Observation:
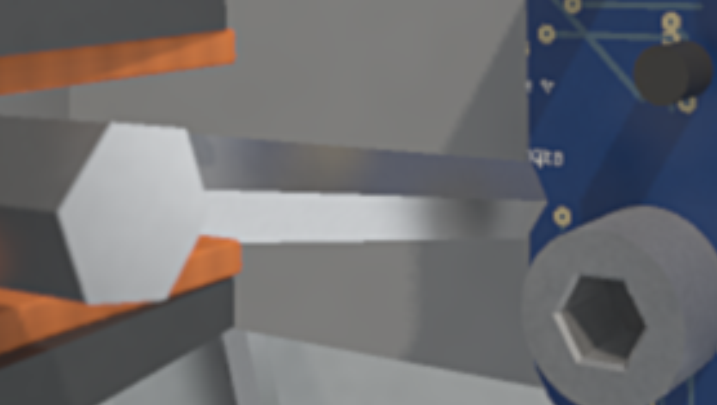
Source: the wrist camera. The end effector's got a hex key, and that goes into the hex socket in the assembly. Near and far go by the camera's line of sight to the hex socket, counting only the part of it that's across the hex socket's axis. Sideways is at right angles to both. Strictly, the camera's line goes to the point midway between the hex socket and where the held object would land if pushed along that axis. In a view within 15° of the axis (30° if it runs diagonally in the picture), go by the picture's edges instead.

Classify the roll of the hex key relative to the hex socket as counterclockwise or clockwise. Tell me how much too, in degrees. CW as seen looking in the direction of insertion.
Counterclockwise, 1°

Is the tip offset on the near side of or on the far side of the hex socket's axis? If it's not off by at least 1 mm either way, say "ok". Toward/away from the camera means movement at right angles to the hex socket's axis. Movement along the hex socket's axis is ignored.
Far side

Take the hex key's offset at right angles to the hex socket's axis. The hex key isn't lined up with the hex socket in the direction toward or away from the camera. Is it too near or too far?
Too far

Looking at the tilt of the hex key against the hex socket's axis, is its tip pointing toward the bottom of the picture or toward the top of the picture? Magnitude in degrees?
Down, 10°

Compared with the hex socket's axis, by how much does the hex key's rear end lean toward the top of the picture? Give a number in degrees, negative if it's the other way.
10

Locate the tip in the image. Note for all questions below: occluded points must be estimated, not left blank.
[512, 198]

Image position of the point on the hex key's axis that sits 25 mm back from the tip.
[334, 191]

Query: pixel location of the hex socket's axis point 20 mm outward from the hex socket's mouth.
[472, 394]

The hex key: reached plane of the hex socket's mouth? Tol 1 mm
Yes

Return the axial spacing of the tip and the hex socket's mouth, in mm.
0.7 mm

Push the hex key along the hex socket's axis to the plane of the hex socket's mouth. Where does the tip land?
[517, 196]

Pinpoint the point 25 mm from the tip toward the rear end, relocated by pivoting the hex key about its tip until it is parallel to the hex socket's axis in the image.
[332, 262]
